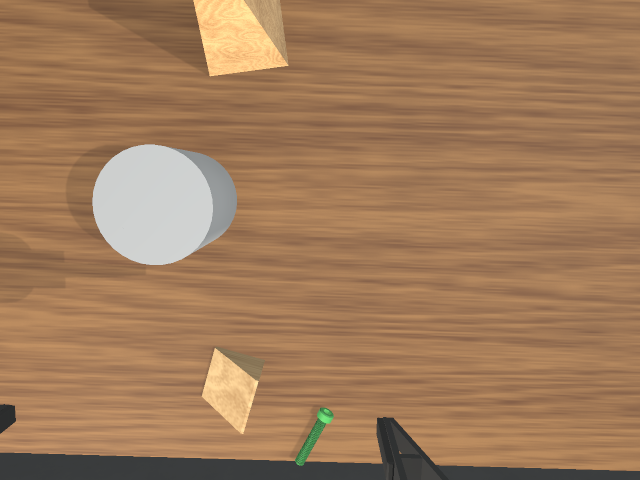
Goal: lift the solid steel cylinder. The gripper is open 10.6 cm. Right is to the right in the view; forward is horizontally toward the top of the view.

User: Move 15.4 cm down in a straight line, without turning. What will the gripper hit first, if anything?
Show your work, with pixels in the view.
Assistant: Path of the gripper's tip: [196, 419] to [263, 289]
Height above the table: 20.9 cm to 5.6 cm
Nothing is in the way.
Answer: Nothing
